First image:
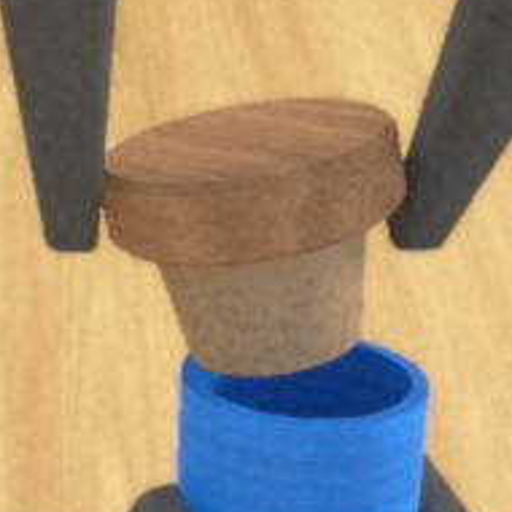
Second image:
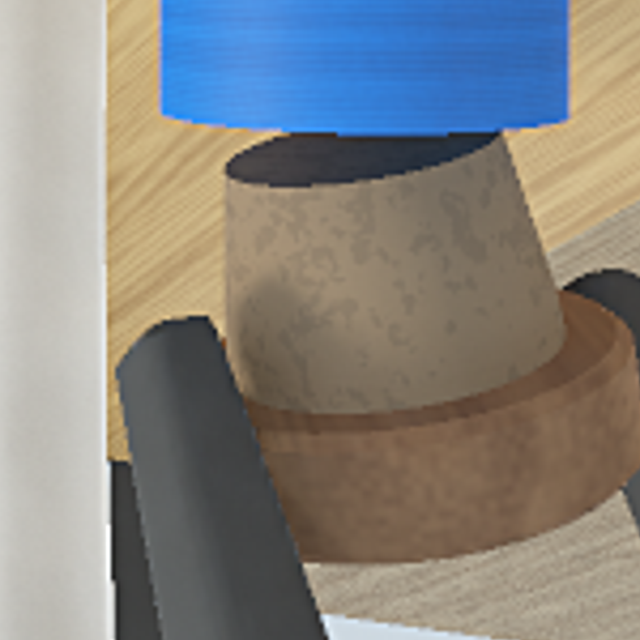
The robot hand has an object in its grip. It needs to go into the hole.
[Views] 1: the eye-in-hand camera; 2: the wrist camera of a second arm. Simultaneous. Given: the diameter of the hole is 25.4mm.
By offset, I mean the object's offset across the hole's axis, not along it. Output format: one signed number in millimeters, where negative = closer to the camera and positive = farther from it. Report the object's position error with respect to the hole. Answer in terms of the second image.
5

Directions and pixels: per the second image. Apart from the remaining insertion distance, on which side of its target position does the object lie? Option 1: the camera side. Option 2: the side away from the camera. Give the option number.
2

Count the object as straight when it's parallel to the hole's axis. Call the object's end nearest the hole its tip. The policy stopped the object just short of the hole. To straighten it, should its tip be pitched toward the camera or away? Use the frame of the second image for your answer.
Its tip should be pitched away from the camera.

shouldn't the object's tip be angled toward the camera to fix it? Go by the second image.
no

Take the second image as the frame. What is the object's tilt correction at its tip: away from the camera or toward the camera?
The tip needs 7° away from the camera.

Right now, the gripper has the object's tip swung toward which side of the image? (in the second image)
Left

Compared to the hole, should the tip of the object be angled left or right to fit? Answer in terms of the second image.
Right.
